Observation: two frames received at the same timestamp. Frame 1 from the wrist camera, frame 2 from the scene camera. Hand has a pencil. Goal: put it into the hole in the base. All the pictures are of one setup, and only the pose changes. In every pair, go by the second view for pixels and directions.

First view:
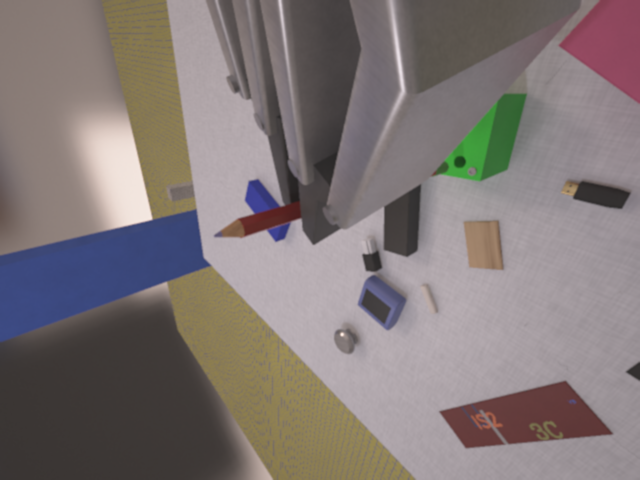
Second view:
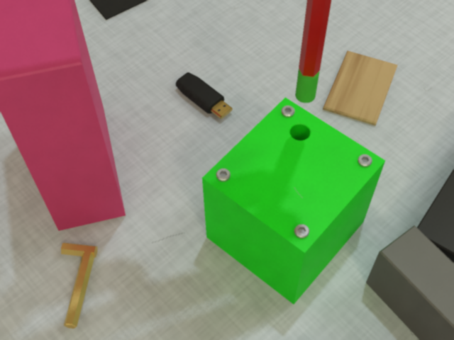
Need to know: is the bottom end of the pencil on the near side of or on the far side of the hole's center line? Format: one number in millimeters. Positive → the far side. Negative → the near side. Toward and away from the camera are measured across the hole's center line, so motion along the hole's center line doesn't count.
0
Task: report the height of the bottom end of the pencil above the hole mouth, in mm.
21 mm

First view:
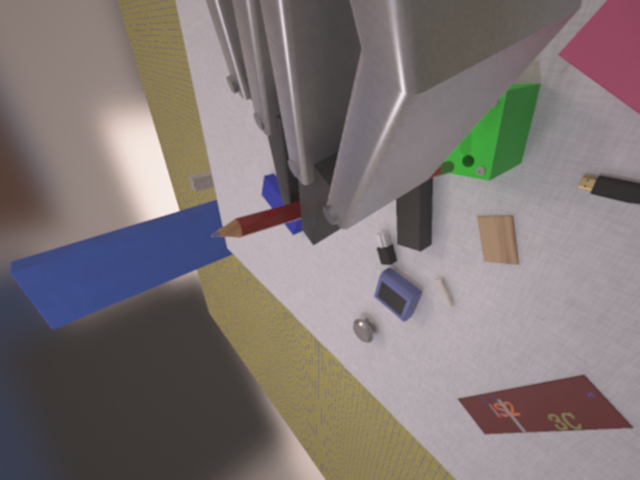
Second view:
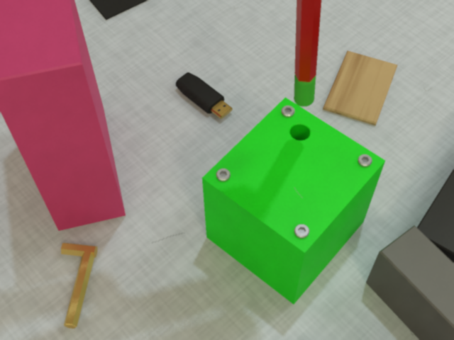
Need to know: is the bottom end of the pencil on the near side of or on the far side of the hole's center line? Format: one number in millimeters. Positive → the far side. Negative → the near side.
-1
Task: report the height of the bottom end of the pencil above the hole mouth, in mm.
21 mm

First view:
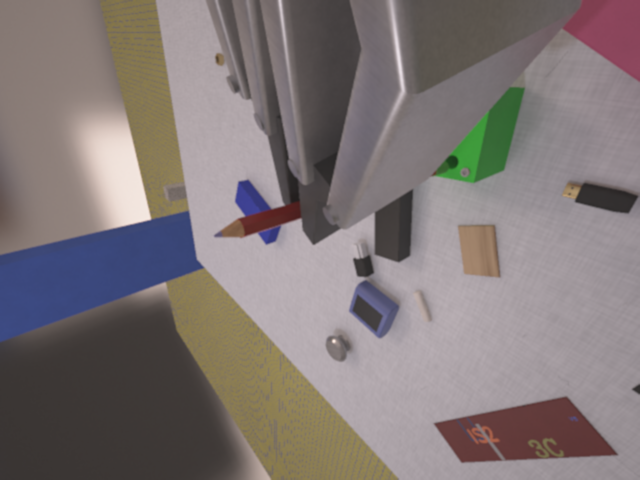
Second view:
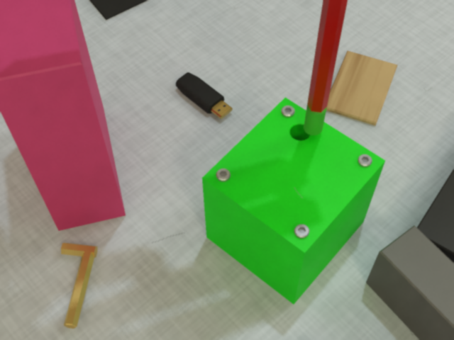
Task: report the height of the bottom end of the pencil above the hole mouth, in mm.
2 mm

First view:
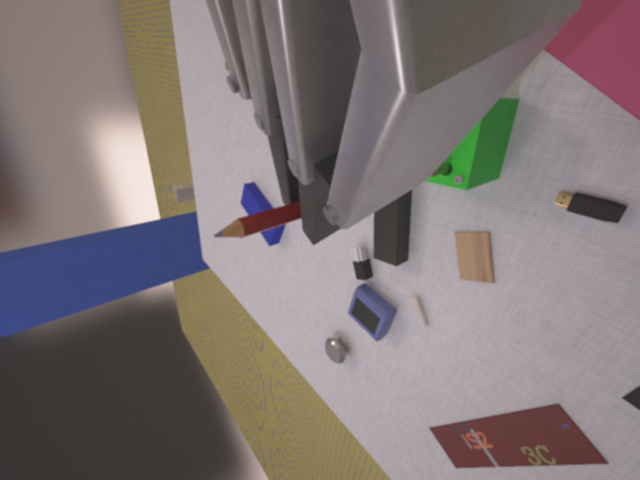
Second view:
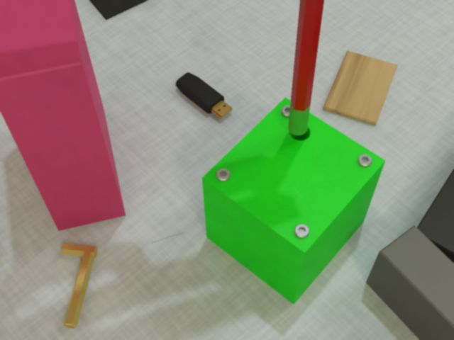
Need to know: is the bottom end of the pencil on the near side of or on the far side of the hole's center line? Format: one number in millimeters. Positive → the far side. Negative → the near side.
-2
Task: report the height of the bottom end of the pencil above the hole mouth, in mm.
3 mm
